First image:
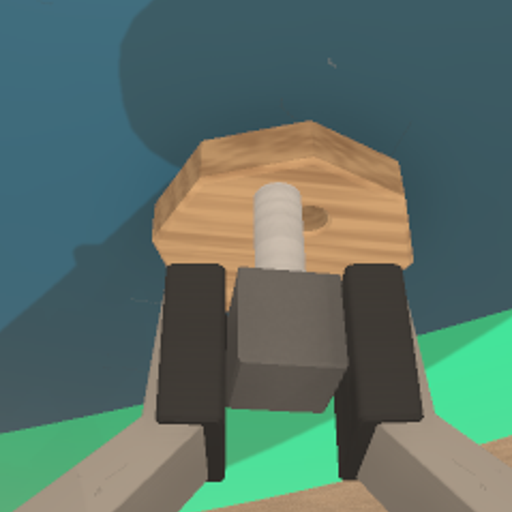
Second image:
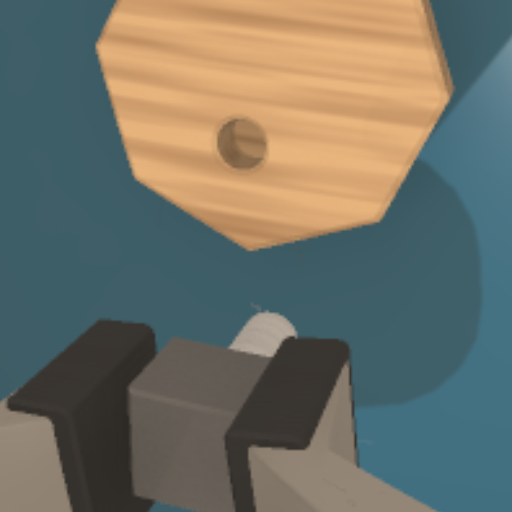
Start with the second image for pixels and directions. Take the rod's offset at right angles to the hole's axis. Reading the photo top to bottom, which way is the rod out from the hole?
Toward the bottom

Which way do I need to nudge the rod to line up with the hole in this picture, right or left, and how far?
Left, 8.1 mm

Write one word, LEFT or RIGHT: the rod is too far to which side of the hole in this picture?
RIGHT
